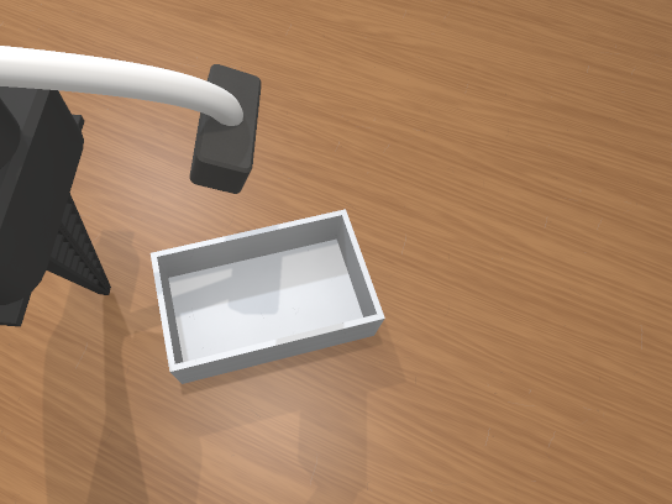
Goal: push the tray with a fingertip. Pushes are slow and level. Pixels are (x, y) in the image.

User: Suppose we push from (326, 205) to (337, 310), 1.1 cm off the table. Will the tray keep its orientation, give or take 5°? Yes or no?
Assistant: No
